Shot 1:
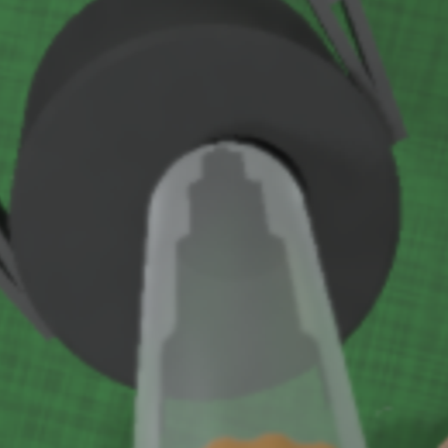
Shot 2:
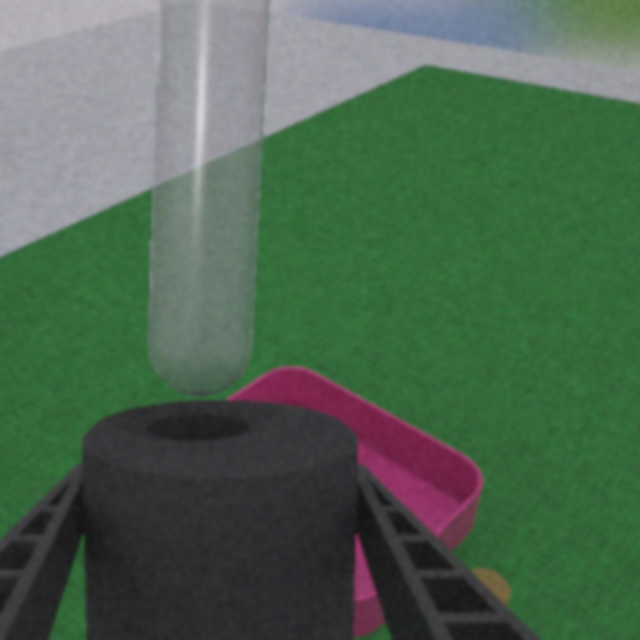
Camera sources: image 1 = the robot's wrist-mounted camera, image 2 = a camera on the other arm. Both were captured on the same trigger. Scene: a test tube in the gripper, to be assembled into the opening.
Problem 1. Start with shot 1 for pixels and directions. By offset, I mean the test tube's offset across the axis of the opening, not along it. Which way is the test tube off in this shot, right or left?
It's off to the left.

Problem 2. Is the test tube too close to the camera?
Yes.

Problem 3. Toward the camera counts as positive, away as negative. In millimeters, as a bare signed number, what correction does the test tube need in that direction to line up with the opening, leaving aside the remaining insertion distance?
-4

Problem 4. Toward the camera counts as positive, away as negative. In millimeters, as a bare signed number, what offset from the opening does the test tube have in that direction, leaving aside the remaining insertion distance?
4

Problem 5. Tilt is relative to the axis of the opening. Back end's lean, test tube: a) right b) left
b
